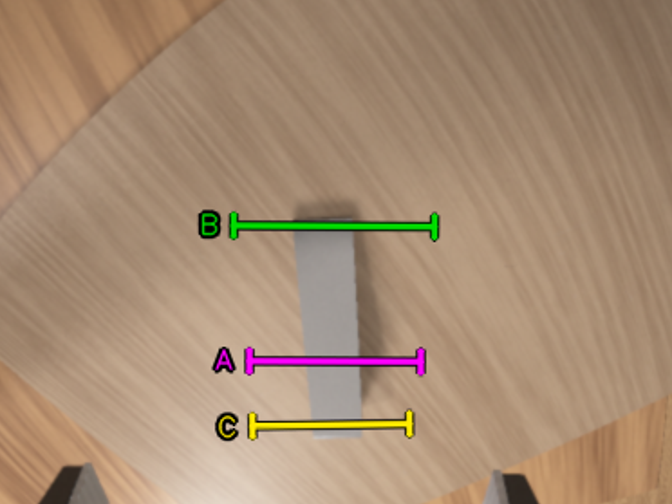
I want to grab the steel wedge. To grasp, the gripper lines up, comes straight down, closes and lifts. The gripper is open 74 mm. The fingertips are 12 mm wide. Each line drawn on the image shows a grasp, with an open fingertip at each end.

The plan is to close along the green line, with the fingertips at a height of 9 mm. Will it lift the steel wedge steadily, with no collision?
No.
